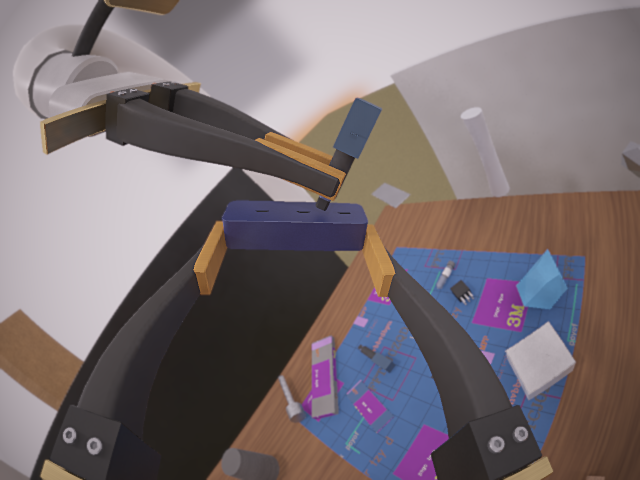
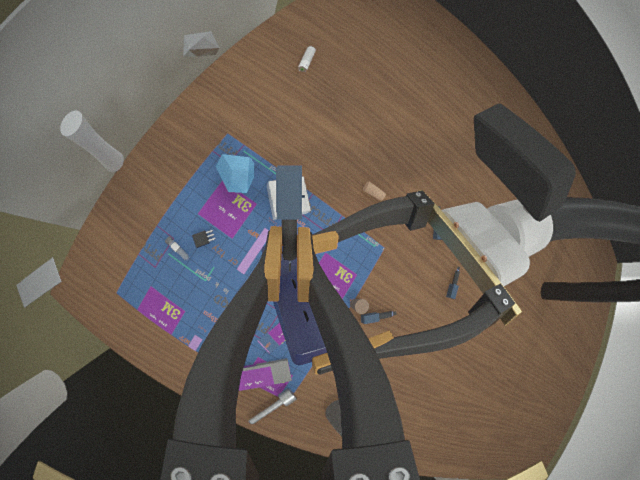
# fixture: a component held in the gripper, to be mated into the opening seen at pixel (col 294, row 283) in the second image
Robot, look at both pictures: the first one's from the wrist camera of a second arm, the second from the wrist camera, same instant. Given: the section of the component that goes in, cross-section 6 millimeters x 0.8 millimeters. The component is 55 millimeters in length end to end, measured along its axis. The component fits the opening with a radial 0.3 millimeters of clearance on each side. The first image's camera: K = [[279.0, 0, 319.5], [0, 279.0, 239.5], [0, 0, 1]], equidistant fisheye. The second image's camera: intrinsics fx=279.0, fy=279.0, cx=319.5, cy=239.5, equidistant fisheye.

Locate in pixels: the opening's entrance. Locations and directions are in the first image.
(303, 212)
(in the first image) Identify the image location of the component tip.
(320, 208)
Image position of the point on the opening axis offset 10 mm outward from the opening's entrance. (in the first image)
(304, 193)
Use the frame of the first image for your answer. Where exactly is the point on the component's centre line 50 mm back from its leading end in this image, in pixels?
(364, 113)
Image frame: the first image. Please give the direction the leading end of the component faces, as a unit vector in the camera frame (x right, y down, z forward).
[-0.37, 0.75, 0.55]
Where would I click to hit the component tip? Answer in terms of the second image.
(290, 269)
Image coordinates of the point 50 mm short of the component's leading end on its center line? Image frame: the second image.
(289, 178)
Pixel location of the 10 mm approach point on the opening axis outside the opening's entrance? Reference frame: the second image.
(294, 272)
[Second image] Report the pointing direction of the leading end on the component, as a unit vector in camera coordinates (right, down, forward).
[-0.04, 0.88, 0.47]
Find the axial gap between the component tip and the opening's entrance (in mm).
2.1 mm
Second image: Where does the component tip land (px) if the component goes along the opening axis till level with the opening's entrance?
(290, 271)
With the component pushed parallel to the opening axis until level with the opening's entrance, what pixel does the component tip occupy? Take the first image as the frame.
(319, 212)
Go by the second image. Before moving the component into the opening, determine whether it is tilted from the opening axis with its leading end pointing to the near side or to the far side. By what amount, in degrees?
near side, 18°
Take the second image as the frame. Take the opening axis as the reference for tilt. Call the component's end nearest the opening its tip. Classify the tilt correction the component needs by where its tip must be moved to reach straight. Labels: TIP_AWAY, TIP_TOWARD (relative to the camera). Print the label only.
TIP_AWAY
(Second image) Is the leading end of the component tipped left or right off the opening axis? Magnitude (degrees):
right, 3°
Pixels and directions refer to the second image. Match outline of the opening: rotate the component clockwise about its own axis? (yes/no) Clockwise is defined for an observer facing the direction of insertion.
no
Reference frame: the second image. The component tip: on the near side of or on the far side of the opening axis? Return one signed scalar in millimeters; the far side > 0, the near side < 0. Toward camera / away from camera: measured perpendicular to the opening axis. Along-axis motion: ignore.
7.6
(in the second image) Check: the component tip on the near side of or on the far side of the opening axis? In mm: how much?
far side, 7.6 mm
